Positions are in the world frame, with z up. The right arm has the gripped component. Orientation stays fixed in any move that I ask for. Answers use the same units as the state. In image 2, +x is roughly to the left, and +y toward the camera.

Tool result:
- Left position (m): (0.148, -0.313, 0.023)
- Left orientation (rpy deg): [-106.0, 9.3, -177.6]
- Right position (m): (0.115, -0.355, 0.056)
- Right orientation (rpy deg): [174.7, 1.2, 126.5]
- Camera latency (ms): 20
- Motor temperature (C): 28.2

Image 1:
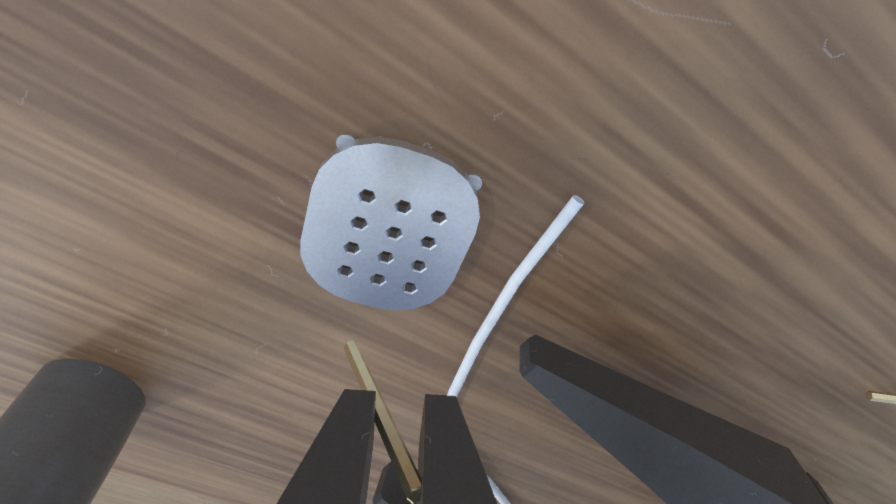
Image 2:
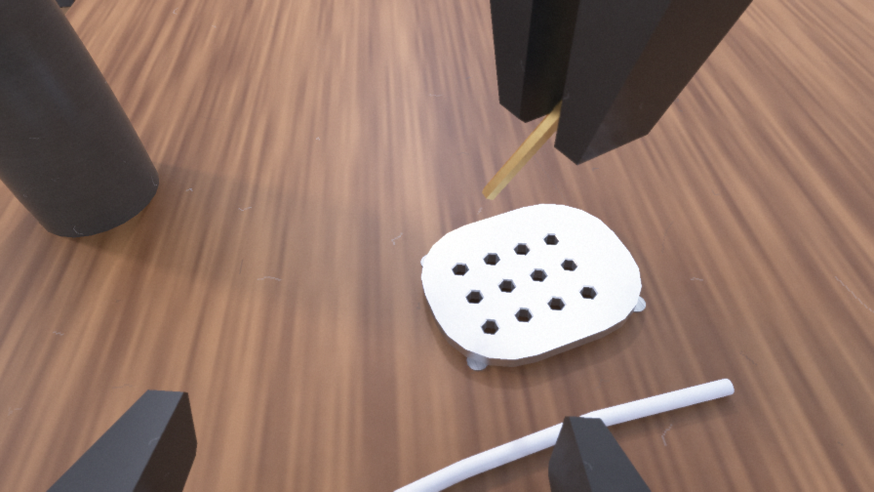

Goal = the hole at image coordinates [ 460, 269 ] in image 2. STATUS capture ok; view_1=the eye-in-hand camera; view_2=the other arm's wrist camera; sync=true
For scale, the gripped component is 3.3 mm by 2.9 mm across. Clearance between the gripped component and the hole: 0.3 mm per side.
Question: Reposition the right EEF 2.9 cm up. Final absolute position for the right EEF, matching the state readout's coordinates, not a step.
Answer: (0.115, -0.355, 0.085)
